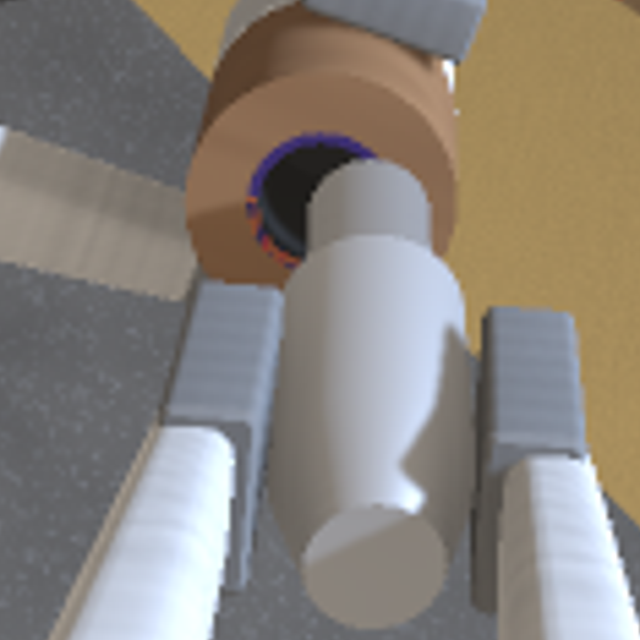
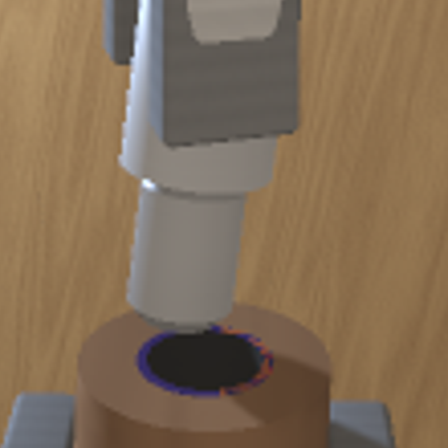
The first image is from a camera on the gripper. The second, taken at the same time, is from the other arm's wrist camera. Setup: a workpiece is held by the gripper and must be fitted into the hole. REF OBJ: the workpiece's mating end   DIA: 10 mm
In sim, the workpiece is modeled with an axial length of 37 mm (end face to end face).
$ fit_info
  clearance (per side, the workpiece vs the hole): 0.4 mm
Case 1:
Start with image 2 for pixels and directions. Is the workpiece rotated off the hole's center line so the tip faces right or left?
left
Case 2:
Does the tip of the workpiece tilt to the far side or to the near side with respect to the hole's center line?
near side
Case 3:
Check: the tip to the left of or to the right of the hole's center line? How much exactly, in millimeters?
left, 3 mm
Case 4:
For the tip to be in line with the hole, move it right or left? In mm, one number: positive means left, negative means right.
-3
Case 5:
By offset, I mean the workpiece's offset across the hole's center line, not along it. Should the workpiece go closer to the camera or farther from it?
Closer
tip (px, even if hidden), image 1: x=368, y=202
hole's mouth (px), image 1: x=321, y=203
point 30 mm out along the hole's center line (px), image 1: x=295, y=437
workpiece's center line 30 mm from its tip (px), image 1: x=373, y=481
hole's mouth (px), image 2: x=205, y=359
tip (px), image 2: x=177, y=317
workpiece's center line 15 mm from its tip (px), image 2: x=197, y=157
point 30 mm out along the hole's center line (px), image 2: x=219, y=37
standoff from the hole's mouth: 2 mm
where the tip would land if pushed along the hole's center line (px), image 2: x=176, y=340
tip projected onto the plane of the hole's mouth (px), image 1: x=369, y=188
